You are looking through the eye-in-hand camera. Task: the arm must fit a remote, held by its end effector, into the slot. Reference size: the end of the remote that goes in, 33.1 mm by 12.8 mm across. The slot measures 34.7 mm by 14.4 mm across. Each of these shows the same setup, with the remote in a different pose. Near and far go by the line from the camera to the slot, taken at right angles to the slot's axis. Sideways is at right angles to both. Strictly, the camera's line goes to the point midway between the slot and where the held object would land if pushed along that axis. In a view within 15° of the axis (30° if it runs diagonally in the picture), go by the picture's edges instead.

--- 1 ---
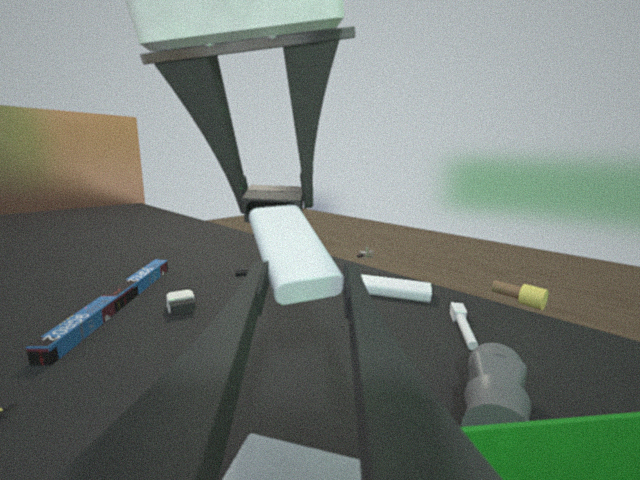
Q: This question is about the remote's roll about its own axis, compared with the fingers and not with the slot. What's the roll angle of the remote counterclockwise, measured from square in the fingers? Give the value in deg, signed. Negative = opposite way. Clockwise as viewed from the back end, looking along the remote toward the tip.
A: 0
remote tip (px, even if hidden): (275, 215)
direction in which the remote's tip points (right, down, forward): [-0.31, -0.47, 0.83]

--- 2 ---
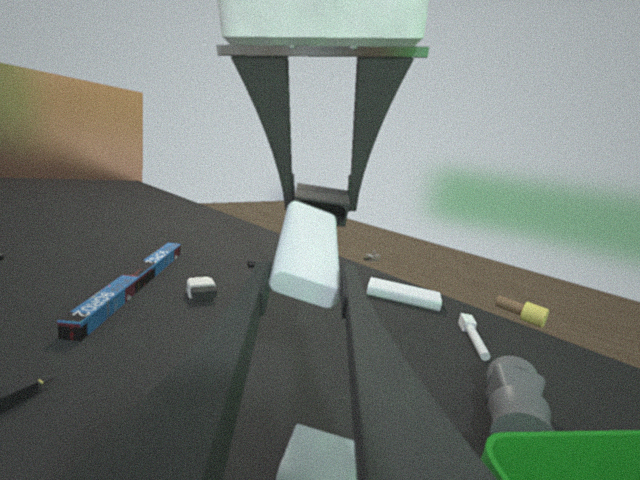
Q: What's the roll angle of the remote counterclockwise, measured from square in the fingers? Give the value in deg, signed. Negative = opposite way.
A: -20
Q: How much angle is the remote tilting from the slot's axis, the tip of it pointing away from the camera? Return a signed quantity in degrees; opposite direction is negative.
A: 0
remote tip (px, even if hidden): (311, 216)
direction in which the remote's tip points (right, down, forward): [0.01, -0.47, 0.88]

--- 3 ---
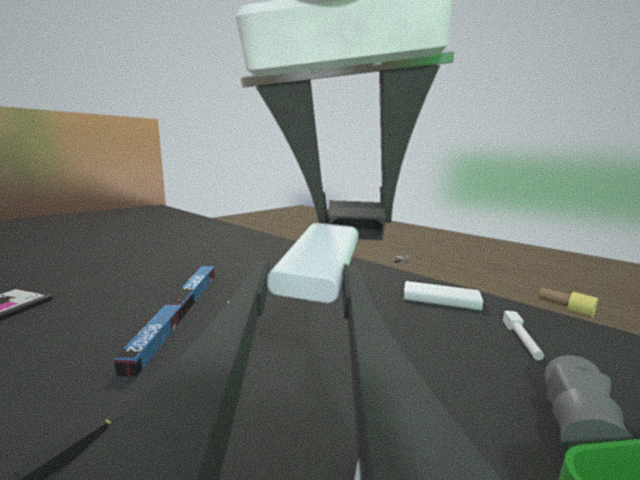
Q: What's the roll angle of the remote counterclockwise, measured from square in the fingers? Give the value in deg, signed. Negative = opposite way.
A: -1
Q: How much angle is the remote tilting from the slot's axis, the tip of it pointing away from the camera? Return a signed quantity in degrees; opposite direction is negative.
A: 11
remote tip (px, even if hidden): (333, 234)
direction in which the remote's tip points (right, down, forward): [0.21, -0.31, 0.93]

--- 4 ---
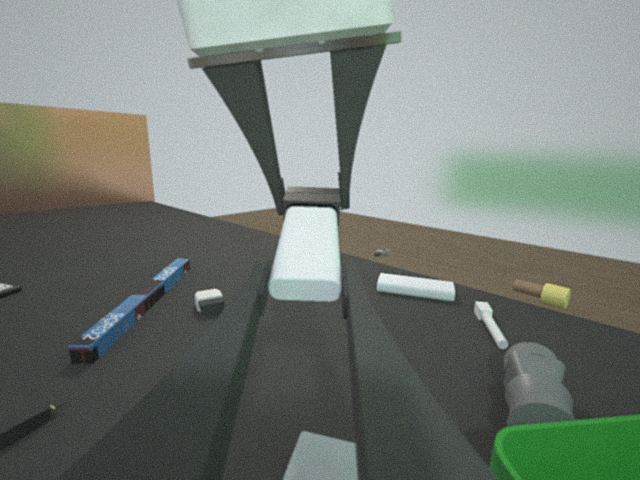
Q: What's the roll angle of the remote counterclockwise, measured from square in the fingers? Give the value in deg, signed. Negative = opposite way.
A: 0
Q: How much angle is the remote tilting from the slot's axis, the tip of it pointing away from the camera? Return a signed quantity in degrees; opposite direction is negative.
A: 0
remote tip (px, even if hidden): (311, 216)
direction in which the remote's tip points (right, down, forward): [0.01, -0.47, 0.88]

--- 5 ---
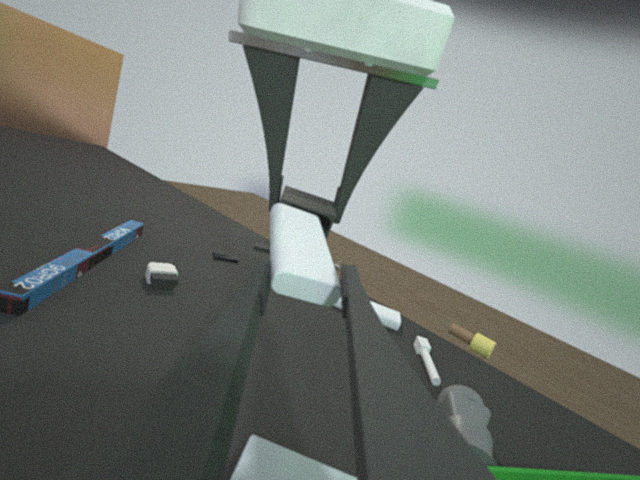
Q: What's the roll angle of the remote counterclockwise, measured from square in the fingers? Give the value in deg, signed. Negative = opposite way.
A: -22
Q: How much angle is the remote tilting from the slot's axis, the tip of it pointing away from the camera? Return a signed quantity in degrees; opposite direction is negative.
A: 1
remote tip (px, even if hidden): (294, 217)
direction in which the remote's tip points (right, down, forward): [-0.13, -0.46, 0.88]

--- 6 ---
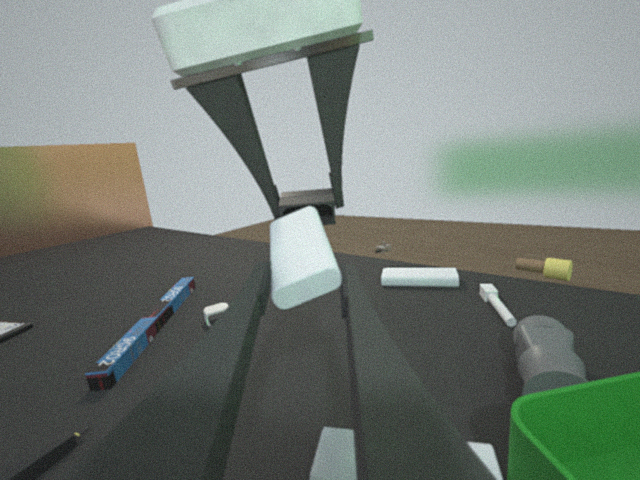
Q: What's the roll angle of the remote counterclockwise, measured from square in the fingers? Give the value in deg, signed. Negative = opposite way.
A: 23
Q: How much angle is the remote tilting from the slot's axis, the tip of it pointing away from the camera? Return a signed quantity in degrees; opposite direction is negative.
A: 2
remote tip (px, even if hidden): (294, 221)
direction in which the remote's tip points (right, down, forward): [-0.14, -0.42, 0.90]

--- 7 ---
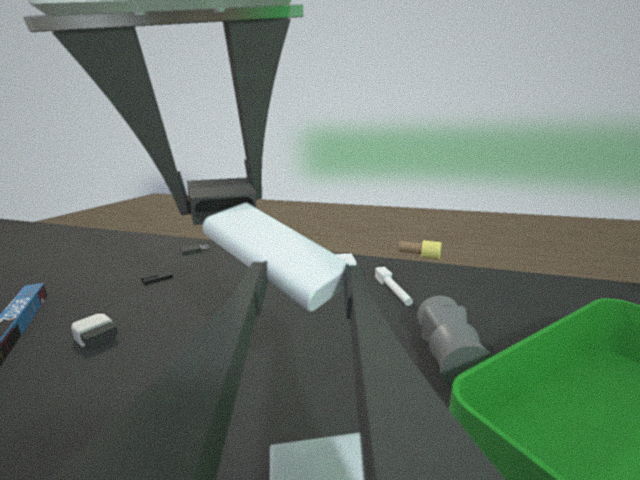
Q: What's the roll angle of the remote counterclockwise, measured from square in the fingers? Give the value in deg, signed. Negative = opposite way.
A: -4
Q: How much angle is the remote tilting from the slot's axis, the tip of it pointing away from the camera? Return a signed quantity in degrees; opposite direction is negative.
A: -10
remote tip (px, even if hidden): (227, 219)
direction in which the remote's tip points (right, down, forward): [-0.74, -0.42, 0.52]

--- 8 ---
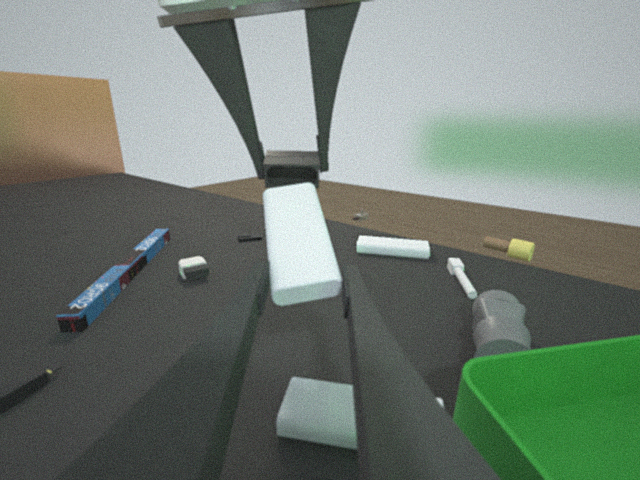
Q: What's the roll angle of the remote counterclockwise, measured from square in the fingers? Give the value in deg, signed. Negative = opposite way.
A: 6
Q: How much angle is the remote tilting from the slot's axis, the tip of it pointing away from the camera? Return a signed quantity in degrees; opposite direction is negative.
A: -8
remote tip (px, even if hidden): (289, 193)
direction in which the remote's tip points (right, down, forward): [-0.17, -0.66, 0.74]
